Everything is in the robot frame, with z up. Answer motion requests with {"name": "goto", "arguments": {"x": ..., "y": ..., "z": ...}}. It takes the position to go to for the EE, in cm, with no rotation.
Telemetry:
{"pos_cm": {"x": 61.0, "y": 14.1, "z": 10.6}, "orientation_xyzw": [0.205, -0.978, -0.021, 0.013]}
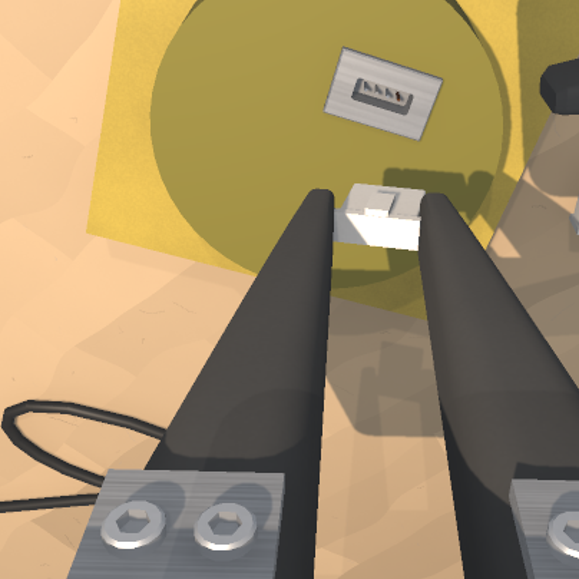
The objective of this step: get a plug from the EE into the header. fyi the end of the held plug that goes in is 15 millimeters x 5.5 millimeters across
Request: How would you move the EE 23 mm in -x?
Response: {"name": "goto", "arguments": {"x": 58.7, "y": 14.1, "z": 10.6}}
